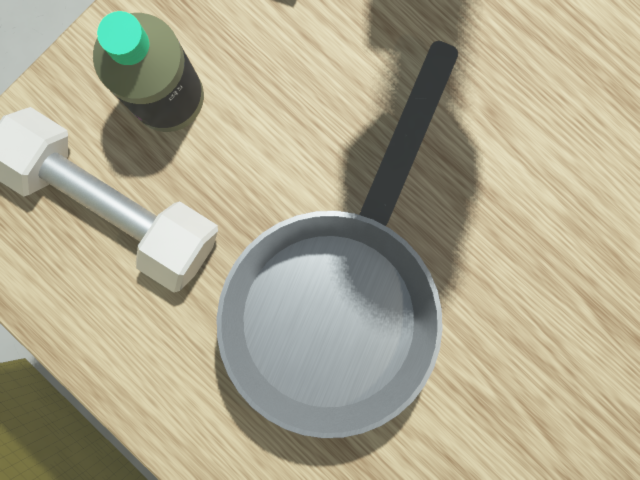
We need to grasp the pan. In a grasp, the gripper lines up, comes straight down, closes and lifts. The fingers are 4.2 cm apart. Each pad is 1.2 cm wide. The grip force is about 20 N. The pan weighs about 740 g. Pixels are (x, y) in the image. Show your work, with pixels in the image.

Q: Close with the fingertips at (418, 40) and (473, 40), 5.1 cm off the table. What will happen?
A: Way in: clear.
The fingers overlap it by 1.1 cm from their tips.
They only catch its edge, so the first finger pushes it aside.
Answer: A finger catches its edge, and pushes it aside.
